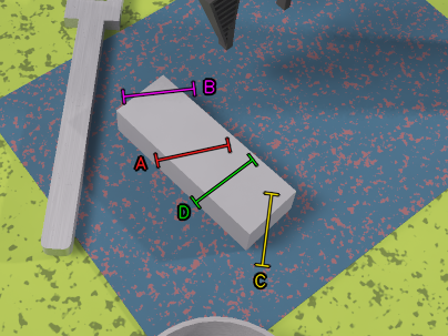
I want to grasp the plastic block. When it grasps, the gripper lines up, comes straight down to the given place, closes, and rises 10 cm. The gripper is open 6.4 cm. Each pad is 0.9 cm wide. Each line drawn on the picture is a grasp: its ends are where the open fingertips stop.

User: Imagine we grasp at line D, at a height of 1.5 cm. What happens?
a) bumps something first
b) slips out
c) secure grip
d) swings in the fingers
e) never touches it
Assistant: c
